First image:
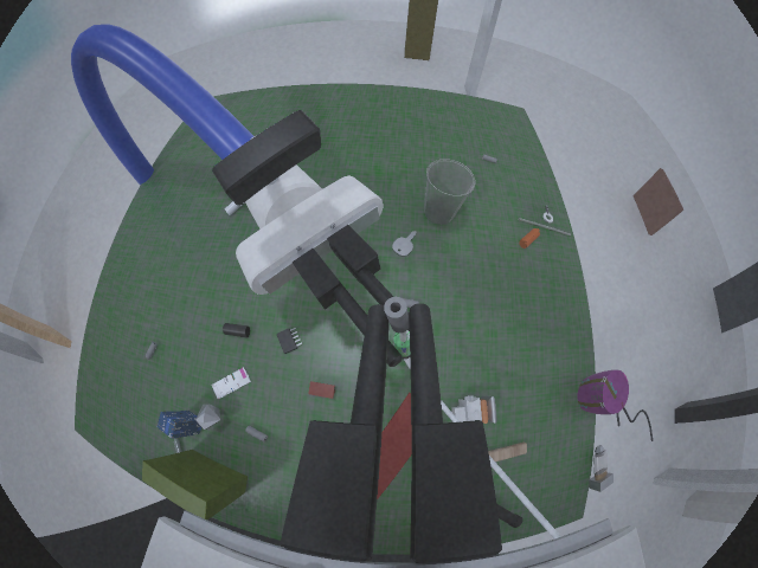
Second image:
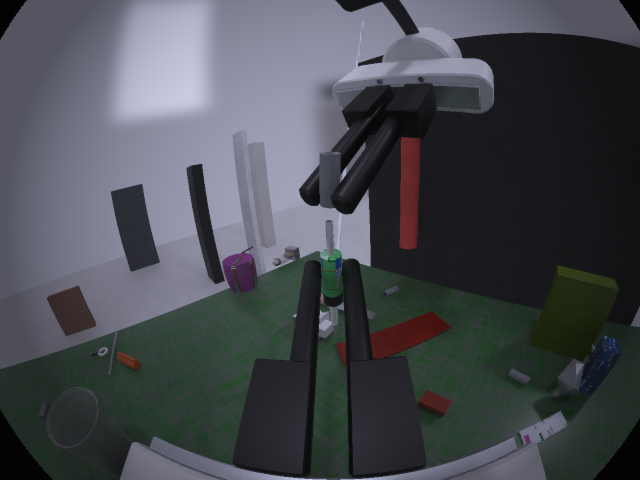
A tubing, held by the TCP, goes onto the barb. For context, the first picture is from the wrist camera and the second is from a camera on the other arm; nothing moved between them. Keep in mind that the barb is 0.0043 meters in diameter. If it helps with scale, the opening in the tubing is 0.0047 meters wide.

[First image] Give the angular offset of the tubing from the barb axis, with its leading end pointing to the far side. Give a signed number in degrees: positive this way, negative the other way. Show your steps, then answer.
If it were straight, the tubing would be seen about 18° from end-on
It's seen about 17° from end-on
Its back end leans 18 - 17 = 1° to the near side, so its leading end points to the far side
Answer: 1
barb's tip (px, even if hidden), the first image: (402, 329)
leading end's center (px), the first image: (400, 324)
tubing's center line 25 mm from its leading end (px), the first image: (395, 307)
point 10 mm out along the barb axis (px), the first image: (402, 323)
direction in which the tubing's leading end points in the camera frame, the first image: [0.14, 0.48, 0.87]
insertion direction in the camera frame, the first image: [0.09, 0.51, 0.86]
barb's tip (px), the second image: (328, 221)
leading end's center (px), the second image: (329, 204)
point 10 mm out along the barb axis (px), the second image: (327, 202)
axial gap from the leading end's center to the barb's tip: 9.1 mm
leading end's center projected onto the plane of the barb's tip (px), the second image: (330, 221)
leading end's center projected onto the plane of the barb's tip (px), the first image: (400, 329)
